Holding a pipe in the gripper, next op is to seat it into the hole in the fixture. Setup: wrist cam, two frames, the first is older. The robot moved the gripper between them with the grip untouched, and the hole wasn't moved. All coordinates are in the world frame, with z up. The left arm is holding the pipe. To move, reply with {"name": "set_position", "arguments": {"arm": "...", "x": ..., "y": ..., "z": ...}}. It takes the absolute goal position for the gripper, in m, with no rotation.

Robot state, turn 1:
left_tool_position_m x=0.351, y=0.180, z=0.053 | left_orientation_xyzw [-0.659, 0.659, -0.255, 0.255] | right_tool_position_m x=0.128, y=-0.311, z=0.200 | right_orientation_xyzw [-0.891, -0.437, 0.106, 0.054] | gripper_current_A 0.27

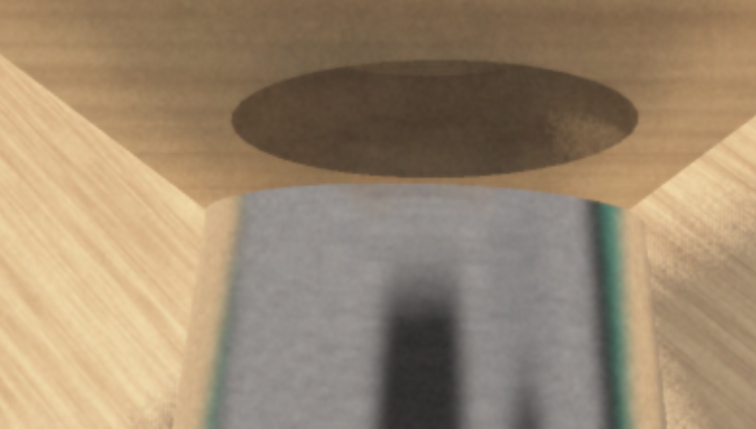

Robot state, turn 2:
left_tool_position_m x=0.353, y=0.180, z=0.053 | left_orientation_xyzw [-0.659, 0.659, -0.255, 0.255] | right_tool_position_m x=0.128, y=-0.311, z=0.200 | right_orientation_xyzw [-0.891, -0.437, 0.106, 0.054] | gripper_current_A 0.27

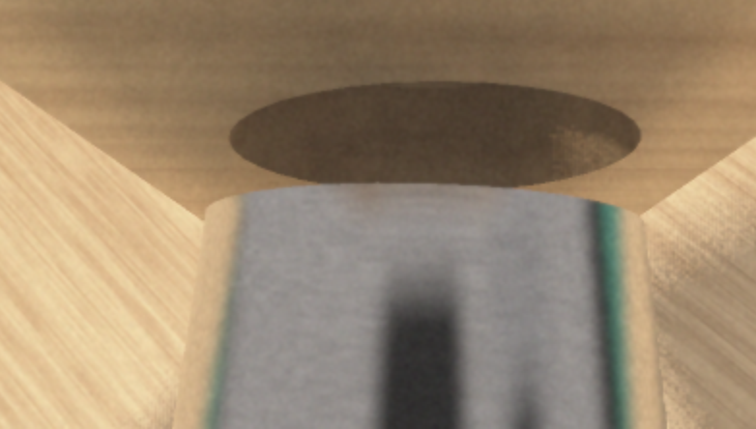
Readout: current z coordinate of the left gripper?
0.053

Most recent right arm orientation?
[-0.891, -0.437, 0.106, 0.054]
